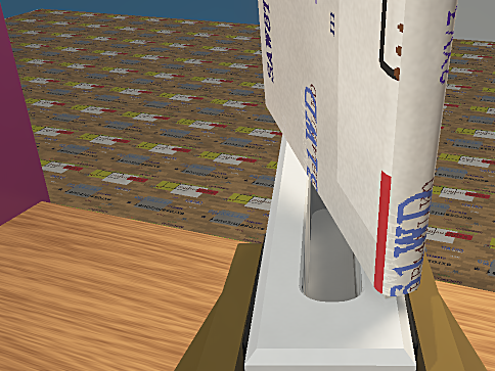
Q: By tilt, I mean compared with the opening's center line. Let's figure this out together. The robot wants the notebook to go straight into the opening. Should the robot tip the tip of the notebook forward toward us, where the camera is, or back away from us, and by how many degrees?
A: Forward toward us, 12 degrees.

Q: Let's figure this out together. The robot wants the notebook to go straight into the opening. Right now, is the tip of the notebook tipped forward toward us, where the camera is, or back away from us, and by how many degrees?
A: Back away from us, 12 degrees.

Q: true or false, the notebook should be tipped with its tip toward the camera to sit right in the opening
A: true

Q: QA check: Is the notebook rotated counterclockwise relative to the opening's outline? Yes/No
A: Yes

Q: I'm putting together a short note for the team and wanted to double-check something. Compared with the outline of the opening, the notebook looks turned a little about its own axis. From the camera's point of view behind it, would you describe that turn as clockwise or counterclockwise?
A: Counterclockwise

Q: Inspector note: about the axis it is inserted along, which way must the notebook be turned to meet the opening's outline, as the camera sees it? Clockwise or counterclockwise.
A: clockwise

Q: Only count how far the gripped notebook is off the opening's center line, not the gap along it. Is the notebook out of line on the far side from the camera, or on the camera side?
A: On the camera side, 3.4 mm.

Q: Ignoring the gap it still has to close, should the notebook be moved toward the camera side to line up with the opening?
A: No

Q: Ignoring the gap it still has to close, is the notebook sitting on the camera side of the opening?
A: Yes
